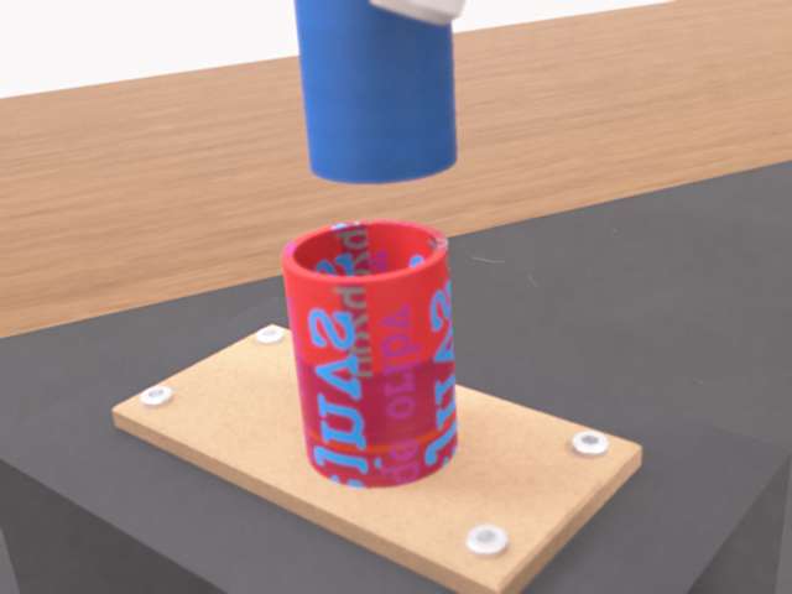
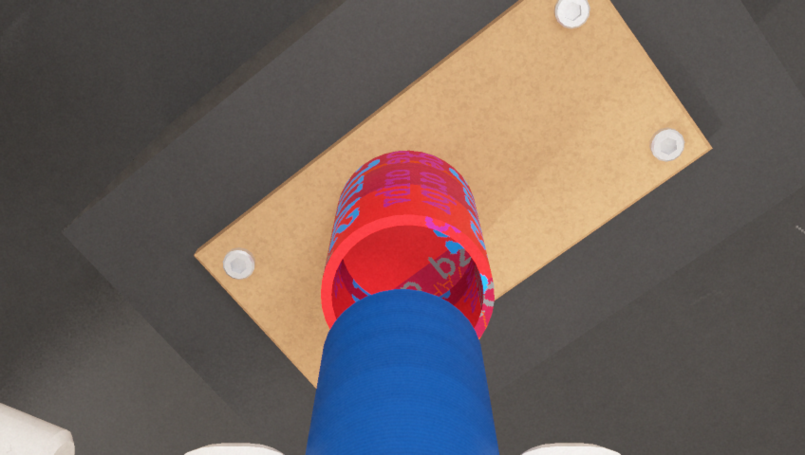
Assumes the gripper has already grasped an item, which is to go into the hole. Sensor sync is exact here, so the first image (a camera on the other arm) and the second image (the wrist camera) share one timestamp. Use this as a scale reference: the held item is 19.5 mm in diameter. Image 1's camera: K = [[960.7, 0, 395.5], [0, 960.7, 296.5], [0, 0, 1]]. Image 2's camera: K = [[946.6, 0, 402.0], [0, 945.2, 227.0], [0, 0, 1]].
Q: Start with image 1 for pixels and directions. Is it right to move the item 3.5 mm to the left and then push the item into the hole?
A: Yes. It's already straight, so go ahead.
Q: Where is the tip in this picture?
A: (383, 161)
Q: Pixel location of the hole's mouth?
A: (365, 248)
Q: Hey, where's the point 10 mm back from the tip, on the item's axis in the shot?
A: (378, 86)
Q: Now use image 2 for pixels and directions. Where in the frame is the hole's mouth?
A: (407, 296)
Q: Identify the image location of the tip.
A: (402, 362)
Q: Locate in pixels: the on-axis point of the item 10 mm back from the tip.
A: (402, 405)
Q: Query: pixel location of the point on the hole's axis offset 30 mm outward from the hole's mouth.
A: (409, 415)
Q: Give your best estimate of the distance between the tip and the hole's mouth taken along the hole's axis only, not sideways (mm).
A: 12.1 mm
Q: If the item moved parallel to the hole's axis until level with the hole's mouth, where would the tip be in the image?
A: (402, 320)
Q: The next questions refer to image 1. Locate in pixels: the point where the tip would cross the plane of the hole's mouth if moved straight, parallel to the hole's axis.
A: (390, 246)
